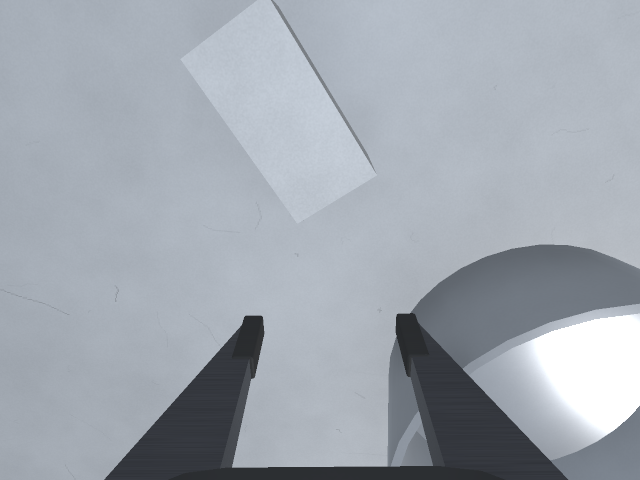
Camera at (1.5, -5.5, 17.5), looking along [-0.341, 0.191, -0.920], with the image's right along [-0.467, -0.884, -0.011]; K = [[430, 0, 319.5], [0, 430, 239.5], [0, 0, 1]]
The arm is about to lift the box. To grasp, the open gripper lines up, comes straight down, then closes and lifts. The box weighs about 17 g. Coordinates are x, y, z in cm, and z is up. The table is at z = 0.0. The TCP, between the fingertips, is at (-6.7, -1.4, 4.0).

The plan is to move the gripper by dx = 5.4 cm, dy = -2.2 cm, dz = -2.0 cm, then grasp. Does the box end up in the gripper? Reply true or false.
true

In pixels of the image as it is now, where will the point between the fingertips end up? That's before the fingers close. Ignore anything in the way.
(315, 156)

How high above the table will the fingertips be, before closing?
2.0 cm

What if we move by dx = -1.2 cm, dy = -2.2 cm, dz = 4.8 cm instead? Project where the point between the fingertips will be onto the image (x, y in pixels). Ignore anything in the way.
(424, 428)

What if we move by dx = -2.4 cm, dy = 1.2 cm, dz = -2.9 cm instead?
(328, 337)
